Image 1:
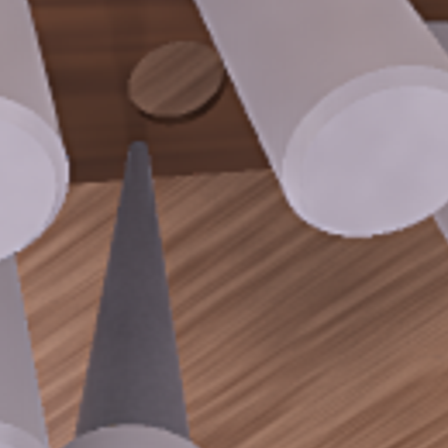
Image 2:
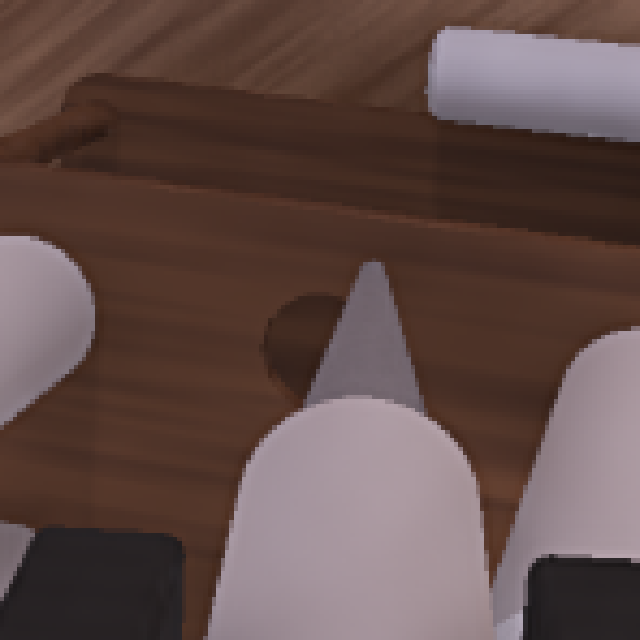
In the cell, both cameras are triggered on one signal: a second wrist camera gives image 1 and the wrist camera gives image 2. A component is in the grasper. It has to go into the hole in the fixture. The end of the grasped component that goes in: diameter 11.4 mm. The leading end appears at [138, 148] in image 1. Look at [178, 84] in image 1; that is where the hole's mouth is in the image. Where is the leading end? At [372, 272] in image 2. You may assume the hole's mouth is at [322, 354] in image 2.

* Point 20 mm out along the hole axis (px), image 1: [221, 192]
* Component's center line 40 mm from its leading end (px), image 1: [132, 406]
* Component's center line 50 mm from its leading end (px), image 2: [358, 519]
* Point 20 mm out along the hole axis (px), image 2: [259, 432]
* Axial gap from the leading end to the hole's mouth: 0.4 mm
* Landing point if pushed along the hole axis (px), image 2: [373, 271]
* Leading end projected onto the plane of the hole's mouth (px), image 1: [137, 146]

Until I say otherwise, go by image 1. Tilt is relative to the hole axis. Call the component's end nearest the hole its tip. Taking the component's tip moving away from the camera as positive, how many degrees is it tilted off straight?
4.9°

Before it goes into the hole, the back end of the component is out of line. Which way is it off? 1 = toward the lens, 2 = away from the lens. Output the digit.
1

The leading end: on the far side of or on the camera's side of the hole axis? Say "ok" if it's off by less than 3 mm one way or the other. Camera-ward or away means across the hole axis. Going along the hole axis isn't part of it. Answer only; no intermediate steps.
Far side

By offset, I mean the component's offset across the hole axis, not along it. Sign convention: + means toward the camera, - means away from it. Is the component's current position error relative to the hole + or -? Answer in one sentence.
The error is -.

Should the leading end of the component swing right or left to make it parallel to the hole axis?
Left

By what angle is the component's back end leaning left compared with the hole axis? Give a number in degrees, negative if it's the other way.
11.5

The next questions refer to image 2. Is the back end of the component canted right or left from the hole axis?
Right
